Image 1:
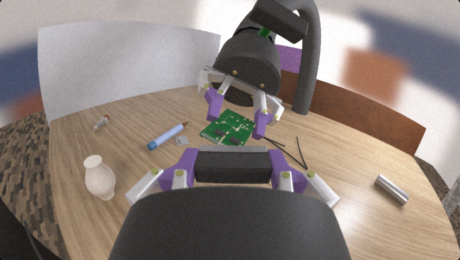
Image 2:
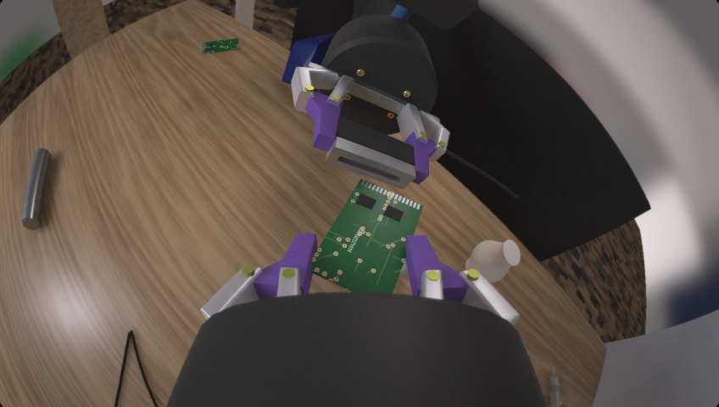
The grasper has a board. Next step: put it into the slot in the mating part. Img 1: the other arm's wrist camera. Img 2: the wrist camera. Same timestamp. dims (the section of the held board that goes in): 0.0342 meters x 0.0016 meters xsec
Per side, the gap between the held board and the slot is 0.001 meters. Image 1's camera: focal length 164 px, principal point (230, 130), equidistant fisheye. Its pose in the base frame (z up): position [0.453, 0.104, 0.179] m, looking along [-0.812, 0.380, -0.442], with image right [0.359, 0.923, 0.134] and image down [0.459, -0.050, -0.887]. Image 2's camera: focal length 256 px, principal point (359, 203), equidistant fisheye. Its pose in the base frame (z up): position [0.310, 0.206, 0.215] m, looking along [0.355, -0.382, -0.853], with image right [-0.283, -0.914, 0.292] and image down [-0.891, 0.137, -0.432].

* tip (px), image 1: (217, 145)
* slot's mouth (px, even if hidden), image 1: (233, 153)
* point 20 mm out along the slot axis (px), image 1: (233, 138)
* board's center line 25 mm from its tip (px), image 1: (230, 129)
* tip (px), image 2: (391, 192)
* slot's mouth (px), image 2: (371, 169)
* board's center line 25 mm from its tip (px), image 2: (374, 230)
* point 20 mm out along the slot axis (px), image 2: (369, 203)
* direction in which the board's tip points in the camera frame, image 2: [0.39, -0.69, 0.62]
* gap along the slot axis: 9.8 mm
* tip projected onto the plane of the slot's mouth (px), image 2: (391, 177)
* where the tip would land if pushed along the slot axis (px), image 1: (216, 153)
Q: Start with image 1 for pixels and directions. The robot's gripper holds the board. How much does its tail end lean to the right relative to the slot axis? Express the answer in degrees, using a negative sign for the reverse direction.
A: 21.2
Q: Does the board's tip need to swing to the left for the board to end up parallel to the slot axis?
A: no
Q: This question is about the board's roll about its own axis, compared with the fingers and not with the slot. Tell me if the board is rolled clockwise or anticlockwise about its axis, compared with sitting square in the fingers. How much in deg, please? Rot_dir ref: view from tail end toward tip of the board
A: 9.3° clockwise
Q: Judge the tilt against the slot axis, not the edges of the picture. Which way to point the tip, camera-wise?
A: Toward the camera.
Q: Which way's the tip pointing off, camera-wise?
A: Away from the camera.
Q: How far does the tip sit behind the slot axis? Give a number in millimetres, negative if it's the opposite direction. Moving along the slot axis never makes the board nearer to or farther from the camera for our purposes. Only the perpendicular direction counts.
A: 1.1
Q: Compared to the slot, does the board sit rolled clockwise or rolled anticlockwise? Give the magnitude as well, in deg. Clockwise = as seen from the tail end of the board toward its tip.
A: 17.7° anticlockwise
